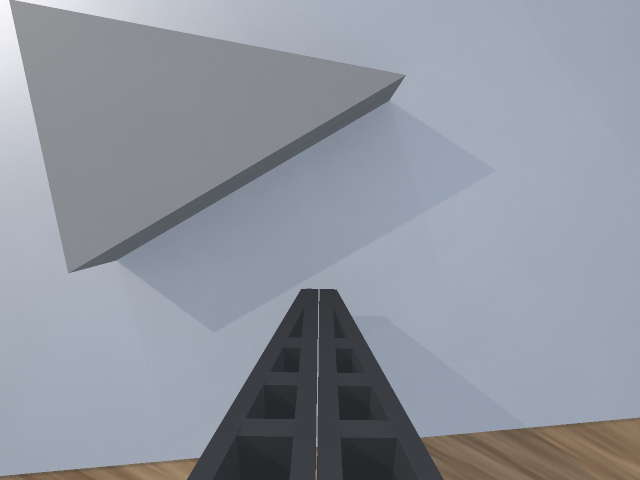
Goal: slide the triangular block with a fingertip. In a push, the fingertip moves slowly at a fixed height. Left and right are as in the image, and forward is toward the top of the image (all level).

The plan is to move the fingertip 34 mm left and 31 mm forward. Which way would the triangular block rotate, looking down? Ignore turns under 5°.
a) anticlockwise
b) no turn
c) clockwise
c

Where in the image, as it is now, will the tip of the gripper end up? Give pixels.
(154, 156)
